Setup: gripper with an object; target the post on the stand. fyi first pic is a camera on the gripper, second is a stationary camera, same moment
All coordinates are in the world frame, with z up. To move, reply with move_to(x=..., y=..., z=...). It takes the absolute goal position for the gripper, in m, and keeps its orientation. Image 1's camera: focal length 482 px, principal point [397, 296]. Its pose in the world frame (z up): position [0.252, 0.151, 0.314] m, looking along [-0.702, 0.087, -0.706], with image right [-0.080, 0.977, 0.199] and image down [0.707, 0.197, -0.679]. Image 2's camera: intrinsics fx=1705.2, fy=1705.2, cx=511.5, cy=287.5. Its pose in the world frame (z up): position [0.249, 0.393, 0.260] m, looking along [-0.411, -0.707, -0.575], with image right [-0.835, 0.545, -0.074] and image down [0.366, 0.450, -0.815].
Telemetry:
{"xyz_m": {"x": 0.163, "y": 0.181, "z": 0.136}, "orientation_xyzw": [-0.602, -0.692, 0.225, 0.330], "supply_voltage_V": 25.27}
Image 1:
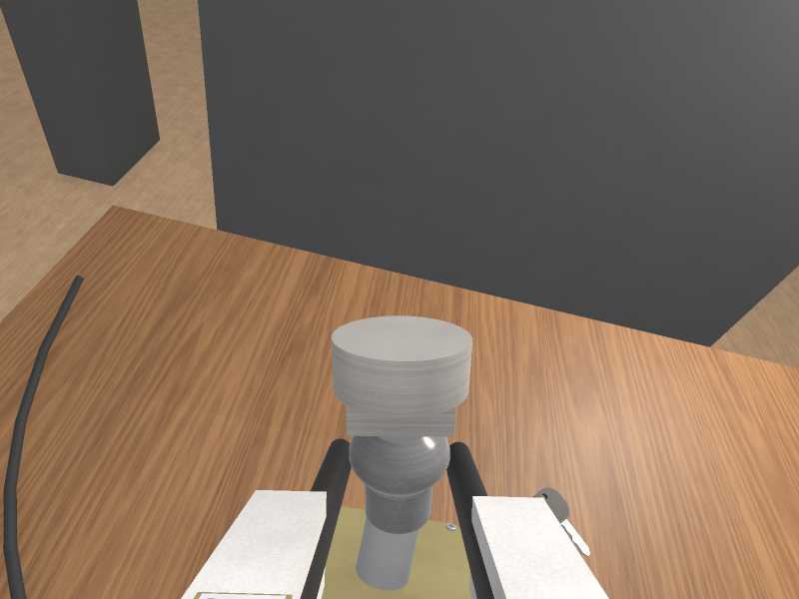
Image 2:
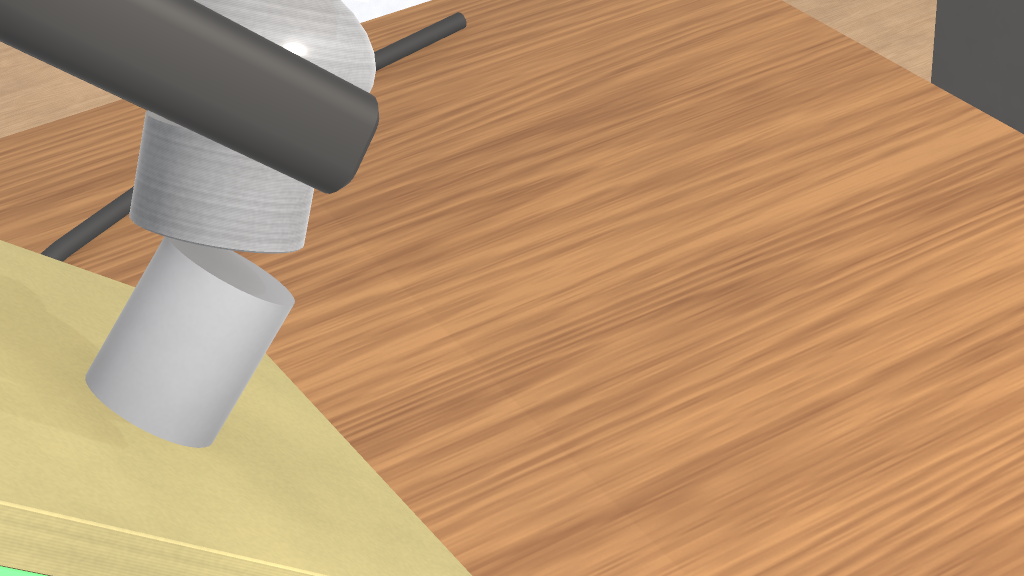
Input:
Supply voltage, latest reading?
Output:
25.27 V
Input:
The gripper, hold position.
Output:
move_to(x=0.163, y=0.181, z=0.136)
